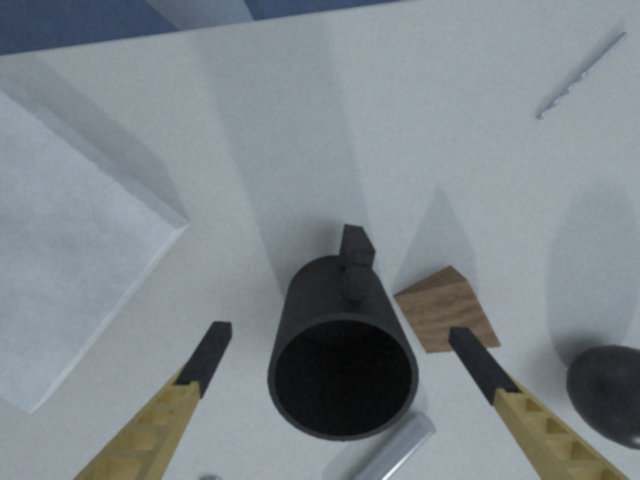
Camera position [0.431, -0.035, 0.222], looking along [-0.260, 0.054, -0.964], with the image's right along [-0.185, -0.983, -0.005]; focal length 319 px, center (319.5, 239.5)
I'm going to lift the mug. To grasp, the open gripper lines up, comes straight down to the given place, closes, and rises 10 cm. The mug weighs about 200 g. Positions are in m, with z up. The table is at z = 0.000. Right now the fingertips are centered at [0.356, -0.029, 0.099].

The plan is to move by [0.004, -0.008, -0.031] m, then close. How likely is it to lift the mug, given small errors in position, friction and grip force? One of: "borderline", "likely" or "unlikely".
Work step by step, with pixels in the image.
Open fingertips: [261, 289] and [441, 293]
Their height above the table: 0.068 m
Way in: clear.
The fingers overlap it by 0.019 m from their tips.
Width at the pads: 0.019 m
Once gripped, the pads press on it head-on.
Weight: about 200 g
Center of mass: [339, 319], 0.032 m horizontally from the middle of where it's gripped
The pads can hold that.
Answer: likely

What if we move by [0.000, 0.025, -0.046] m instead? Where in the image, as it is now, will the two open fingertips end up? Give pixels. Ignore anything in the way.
[212, 293] and [374, 297]

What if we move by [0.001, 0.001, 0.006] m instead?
[226, 336] and [452, 341]
